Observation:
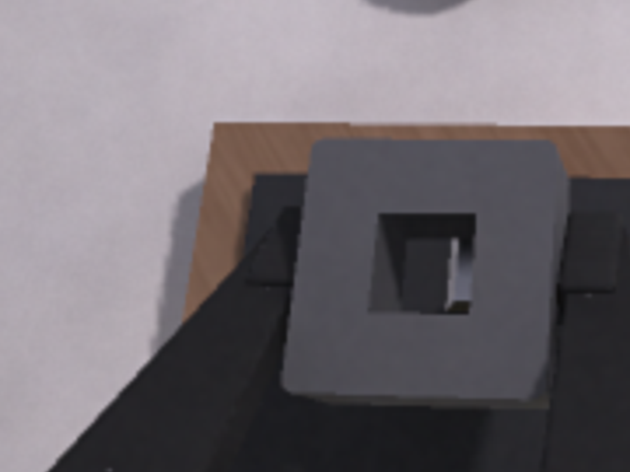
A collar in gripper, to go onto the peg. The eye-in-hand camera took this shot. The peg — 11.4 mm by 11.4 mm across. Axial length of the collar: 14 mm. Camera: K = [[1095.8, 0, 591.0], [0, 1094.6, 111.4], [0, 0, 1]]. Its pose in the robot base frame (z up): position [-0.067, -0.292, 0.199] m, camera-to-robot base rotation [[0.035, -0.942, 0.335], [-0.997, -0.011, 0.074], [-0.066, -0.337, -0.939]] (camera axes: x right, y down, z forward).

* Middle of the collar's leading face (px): [448, 285]
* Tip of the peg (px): [490, 267]
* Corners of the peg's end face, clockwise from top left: [459, 233], [525, 235], [521, 302], [453, 300]
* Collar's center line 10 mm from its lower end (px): [431, 270]
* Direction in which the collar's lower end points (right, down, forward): [0.09, 0.34, 0.94]
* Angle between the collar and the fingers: 50 degrees

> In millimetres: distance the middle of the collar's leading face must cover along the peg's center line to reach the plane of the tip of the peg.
Hard to tell from nearly end-on: about 0 to 14 mm. A look from the side would settle it.
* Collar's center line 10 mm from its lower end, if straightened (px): [433, 270]
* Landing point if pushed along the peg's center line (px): [449, 286]

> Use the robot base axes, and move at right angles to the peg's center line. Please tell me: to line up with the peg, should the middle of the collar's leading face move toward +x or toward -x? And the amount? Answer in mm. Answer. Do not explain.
2.7 mm +x

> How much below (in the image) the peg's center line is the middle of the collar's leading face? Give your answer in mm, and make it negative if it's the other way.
2.6

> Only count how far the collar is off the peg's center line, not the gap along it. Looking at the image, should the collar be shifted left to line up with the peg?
No

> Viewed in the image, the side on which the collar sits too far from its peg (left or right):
Left

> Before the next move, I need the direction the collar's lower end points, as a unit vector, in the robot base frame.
[0.00, -0.02, -1.00]

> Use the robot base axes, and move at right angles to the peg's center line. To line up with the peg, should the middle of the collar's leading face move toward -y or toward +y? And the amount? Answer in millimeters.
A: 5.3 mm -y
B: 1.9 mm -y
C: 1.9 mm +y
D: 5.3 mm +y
A

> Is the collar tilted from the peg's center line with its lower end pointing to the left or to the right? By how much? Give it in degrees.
1 degree right

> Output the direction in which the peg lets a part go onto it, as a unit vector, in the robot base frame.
[0.00, 0.00, -1.00]

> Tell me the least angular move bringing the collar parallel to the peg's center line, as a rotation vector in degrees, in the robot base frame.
[1, 0, 0]
